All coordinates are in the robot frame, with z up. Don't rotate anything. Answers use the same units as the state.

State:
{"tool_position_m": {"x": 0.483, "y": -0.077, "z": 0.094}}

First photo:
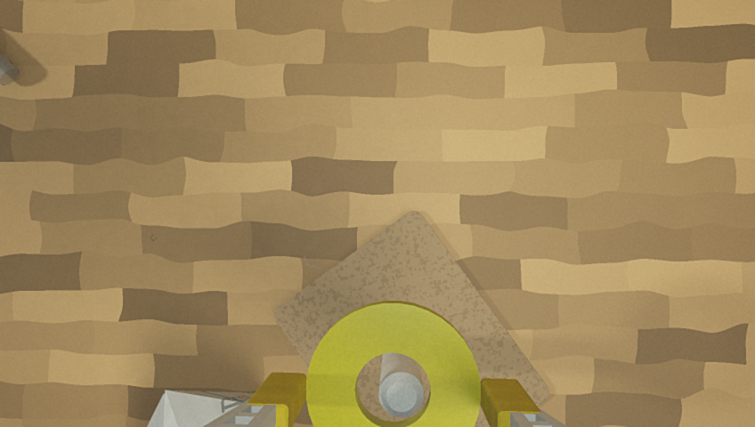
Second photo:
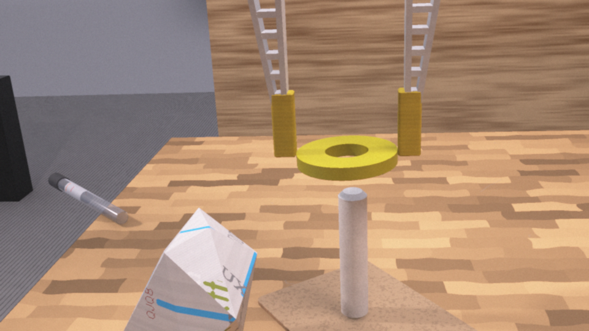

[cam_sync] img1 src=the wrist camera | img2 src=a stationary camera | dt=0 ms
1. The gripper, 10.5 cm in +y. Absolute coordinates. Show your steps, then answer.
Now at {"x": 0.483, "y": -0.077, "z": 0.094}
Move by {"x": 0.000, "y": 0.105, "z": 0.000}
x: 0.483 + 0.000 = 0.483
y: -0.077 + 0.105 = 0.028
z: 0.094 + 0.000 = 0.094
Answer: {"x": 0.483, "y": 0.028, "z": 0.094}

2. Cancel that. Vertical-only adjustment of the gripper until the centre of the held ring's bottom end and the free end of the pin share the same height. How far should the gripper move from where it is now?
{"x": 0.000, "y": 0.000, "z": -0.010}
